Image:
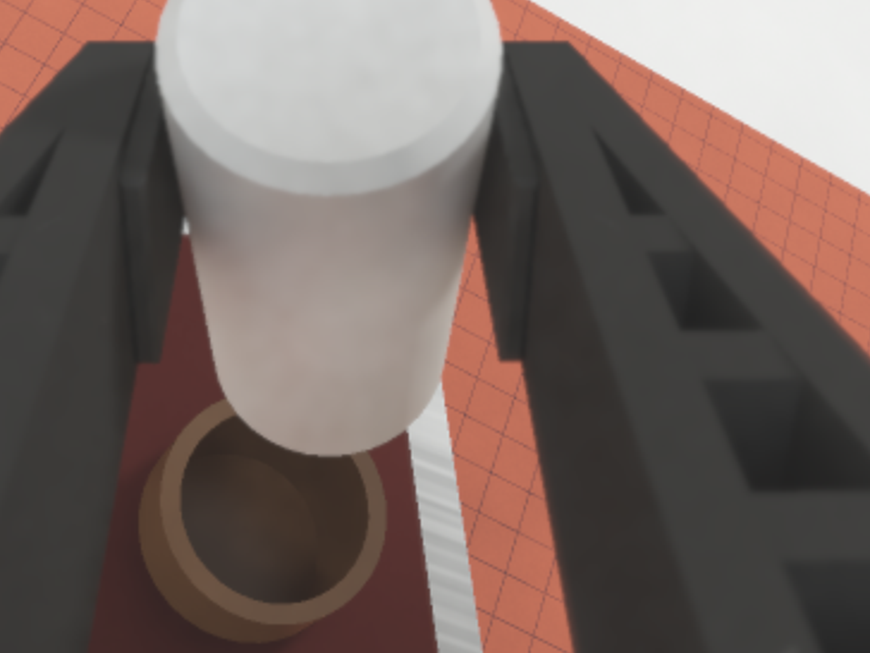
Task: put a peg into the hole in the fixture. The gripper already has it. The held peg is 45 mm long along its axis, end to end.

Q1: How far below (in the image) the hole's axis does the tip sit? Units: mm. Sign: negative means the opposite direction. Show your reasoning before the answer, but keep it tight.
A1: Tip at [329, 350], hole at [276, 503]
Gap along the axis ≈ 29.1 mm
Pushed straight in, it lands at [229, 455]
Its miss has a component of 42.3 px toward the top of the picture
Scale that way ≈ 9.64 px/mm
Offset = 42.3 / 9.64 = 4.4 mm
Answer: -4.4

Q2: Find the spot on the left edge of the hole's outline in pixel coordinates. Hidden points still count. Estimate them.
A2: [180, 492]

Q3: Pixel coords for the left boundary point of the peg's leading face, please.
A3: [230, 349]

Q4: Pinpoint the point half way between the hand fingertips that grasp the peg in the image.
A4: [329, 124]

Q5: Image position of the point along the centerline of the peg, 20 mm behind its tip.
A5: [329, 241]

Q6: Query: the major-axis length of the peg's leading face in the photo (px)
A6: 198

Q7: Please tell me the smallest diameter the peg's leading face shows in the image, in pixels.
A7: 183

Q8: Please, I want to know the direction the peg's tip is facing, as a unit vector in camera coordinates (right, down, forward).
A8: [-0.01, 0.46, 0.89]

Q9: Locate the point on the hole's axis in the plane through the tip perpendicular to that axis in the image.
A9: [387, 408]

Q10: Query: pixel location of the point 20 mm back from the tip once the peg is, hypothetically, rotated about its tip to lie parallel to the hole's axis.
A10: [427, 248]
